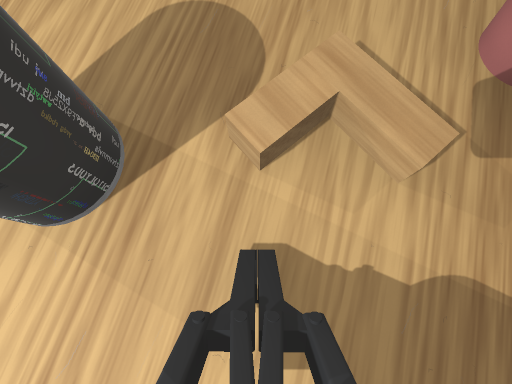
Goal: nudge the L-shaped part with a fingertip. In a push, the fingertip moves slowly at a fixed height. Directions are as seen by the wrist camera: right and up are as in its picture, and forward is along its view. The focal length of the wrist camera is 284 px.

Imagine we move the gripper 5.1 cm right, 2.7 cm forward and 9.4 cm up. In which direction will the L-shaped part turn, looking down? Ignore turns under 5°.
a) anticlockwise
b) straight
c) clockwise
b
